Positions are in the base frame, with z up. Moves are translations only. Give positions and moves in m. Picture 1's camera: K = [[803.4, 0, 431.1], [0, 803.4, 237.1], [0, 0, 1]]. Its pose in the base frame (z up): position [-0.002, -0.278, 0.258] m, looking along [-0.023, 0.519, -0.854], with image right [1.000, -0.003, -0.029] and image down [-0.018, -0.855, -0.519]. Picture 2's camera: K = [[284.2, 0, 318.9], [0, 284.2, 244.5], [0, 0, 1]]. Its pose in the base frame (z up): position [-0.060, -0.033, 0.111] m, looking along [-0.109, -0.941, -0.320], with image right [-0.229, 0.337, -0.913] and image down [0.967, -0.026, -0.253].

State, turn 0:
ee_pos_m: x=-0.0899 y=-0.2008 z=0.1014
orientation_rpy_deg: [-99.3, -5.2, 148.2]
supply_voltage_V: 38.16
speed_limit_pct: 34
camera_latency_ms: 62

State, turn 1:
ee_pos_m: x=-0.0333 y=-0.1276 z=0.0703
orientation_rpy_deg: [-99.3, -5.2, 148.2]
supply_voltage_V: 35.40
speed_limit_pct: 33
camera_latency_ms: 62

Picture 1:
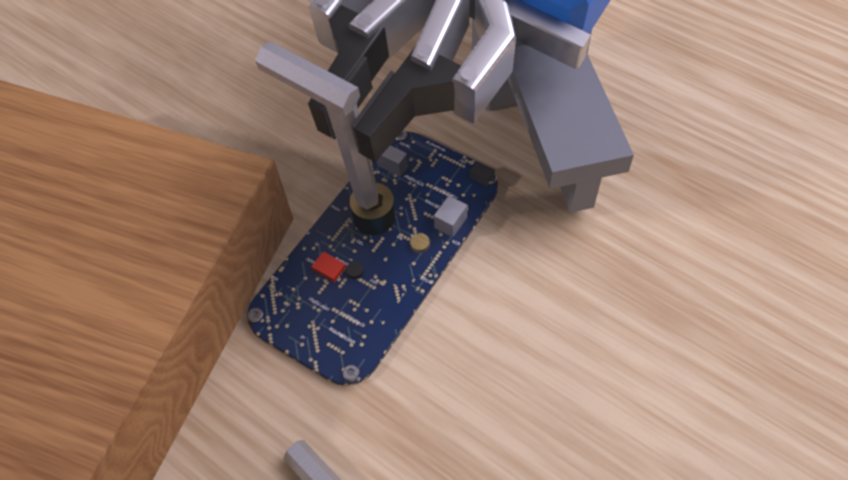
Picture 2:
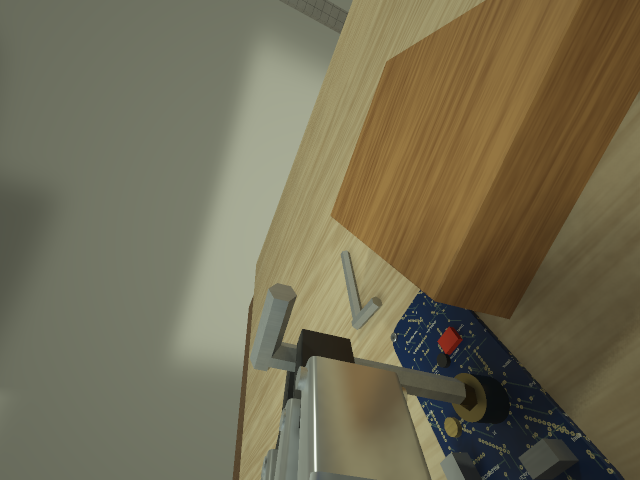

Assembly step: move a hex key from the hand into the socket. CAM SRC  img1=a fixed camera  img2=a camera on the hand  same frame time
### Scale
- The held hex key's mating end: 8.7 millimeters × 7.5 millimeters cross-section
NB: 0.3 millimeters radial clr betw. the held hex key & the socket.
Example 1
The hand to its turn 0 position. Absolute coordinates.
x=-0.0899 y=-0.2008 z=0.1014
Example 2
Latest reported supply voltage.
35.40 V
